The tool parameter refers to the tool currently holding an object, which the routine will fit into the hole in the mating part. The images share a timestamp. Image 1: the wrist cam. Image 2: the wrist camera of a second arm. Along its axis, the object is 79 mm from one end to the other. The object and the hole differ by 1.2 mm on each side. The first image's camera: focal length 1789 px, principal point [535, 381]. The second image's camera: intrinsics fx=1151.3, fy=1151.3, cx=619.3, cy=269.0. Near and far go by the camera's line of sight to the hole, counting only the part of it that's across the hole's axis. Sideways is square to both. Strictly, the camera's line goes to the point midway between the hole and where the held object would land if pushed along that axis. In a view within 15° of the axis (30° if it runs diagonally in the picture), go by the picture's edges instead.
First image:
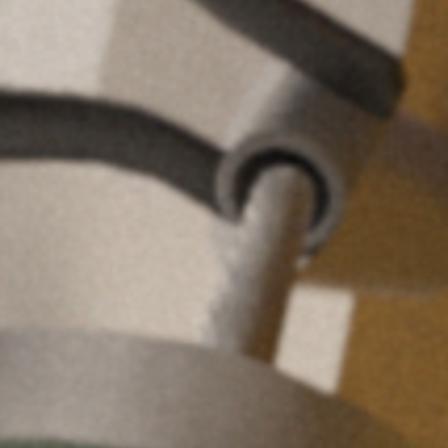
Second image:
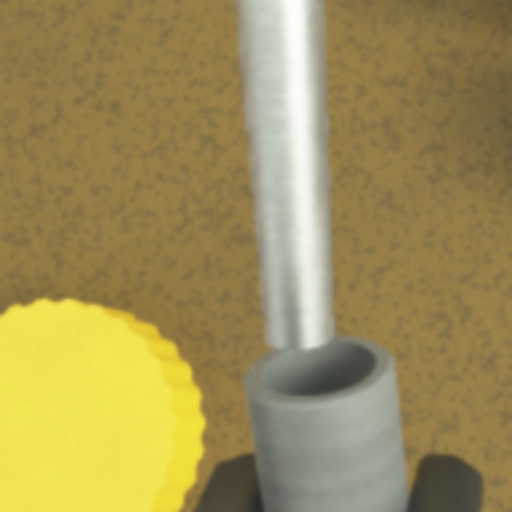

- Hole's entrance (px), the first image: [280, 194]
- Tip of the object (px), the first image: [285, 193]
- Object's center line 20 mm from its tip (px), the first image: [252, 301]
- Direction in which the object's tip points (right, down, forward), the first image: [0.02, -0.53, 0.85]
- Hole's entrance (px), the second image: [319, 367]
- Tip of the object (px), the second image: [299, 336]
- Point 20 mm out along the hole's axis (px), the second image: [288, 136]
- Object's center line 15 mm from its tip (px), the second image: [289, 158]
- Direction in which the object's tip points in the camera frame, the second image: [-0.03, 0.95, 0.32]
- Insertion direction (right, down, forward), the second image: [0.01, 0.91, 0.41]
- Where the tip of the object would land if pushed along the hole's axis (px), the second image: [303, 365]
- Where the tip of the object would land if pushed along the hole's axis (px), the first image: [291, 183]
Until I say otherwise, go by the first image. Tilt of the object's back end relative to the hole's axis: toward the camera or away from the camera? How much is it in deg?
Away, 2°
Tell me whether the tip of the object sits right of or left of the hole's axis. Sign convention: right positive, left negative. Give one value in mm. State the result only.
0
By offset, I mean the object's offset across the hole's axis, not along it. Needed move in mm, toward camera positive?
-1 mm
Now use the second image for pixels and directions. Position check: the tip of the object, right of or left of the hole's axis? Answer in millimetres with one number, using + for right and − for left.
-1
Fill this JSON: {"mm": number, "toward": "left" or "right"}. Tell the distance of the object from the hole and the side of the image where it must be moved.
{"mm": 1, "toward": "right"}
